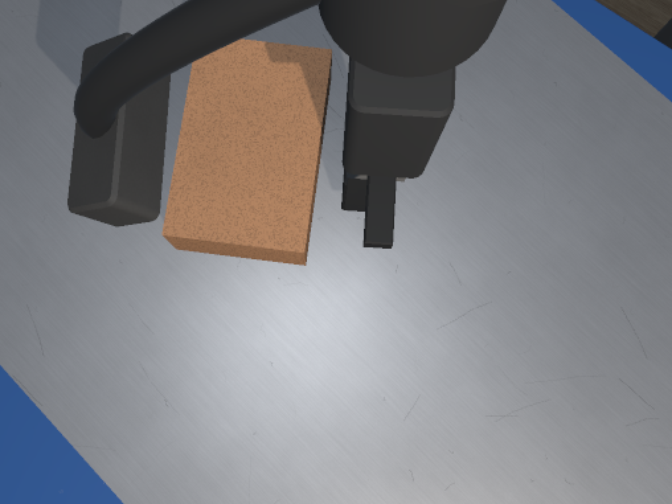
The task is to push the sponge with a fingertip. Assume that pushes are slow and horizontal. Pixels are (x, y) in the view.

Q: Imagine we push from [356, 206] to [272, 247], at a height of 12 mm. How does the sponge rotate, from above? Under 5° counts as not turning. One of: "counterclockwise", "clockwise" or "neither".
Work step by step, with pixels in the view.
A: In the view, it goes mostly left.
The center of mass is at [252, 151].
The push's line passes below the center of mass.
Pushing left, below the center of mass, turns it clockwise.
Answer: clockwise
